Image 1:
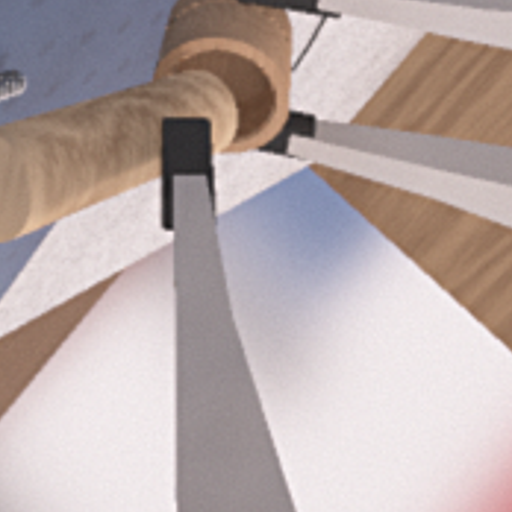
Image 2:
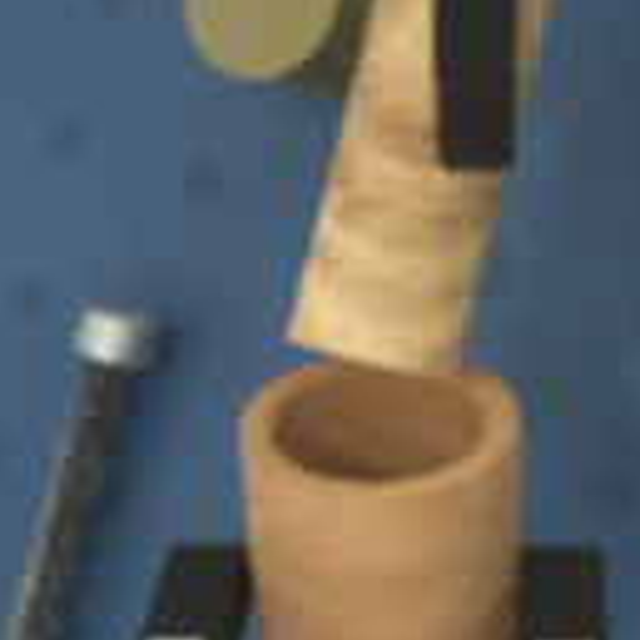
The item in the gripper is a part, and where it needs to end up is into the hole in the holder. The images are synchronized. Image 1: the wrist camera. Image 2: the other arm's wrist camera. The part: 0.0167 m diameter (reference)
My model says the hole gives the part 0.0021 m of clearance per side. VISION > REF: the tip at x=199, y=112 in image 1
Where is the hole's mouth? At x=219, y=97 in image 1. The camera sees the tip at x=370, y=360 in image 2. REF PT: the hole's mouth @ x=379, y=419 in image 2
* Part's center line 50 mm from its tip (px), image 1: x=26, y=173
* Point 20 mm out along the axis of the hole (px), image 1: x=209, y=159
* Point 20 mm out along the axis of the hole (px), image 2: x=370, y=234
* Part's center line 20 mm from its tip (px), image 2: x=420, y=163
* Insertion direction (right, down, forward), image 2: [0.02, 0.90, 0.43]
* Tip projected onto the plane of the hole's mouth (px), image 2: x=372, y=401
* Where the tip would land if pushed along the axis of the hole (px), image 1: x=201, y=99

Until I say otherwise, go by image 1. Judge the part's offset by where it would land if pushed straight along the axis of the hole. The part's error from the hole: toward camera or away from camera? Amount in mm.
Away from camera, 1 mm.

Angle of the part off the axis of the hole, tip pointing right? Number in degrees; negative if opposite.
29

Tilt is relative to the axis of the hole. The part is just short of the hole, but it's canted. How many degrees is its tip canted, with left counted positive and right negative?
-29°

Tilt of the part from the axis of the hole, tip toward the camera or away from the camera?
Away

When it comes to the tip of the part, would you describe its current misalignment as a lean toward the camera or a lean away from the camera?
Away
